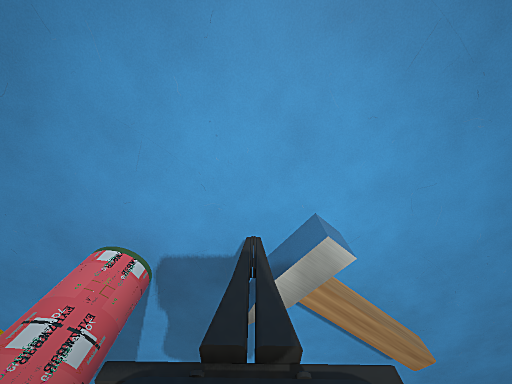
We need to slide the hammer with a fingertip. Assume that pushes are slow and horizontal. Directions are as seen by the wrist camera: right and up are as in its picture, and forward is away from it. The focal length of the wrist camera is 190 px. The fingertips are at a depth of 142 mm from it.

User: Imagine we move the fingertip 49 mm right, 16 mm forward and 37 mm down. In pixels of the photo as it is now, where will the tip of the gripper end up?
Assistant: (312, 279)

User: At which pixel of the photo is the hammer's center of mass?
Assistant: (299, 275)

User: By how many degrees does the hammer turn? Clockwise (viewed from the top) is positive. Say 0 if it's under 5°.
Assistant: 0

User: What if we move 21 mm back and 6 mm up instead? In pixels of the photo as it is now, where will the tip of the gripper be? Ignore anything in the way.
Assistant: (253, 239)

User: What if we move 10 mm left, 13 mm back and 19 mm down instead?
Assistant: (238, 272)

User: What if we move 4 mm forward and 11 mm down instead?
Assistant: (253, 253)

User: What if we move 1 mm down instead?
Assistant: (253, 242)
